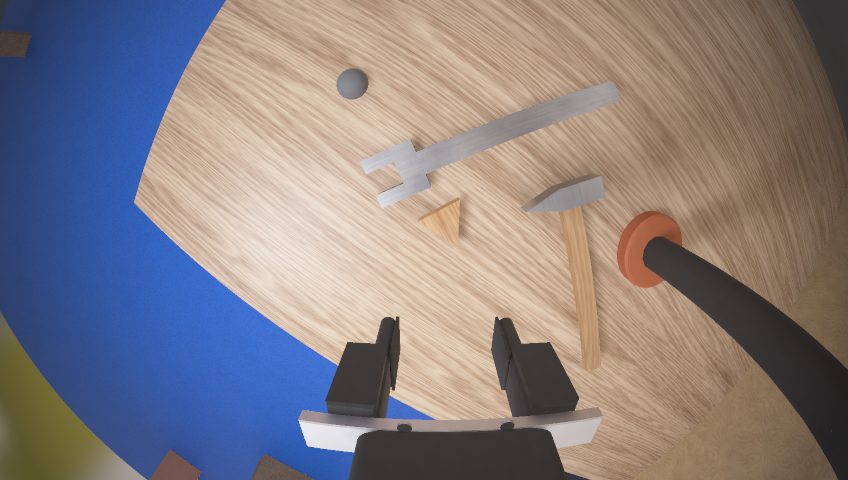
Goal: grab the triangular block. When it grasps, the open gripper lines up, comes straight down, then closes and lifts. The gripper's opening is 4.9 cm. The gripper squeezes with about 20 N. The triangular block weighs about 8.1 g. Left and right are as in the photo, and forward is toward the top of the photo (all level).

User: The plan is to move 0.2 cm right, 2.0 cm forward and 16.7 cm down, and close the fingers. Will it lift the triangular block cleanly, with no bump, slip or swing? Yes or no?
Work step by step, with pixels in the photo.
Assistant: Open fingertips: (415, 220) and (466, 221)
Their height above the table: 0.6 cm
Way in: clear.
The fingers overlap it by 0.9 cm from their tips.
Width at the pads: 3.8 cm
Once gripped, the pads press on it head-on.
Weight: about 8.1 g
Center of mass: (444, 220), 0.4 cm horizontally from the middle of where it's gripped
The pads can hold that.
Answer: Yes

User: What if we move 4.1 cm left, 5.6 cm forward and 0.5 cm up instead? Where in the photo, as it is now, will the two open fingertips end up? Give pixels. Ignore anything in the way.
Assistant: (307, 231) and (412, 232)

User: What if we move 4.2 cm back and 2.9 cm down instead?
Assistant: (405, 362) and (479, 362)

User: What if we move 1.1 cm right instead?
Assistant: (420, 333) and (512, 333)

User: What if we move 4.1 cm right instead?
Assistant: (478, 333) and (564, 329)

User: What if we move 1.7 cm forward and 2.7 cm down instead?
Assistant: (403, 283) and (487, 283)

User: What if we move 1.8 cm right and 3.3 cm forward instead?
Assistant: (435, 275) and (534, 275)

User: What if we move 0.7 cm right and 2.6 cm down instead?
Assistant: (414, 309) and (496, 309)

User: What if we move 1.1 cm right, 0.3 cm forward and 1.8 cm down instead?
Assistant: (421, 312) and (507, 312)
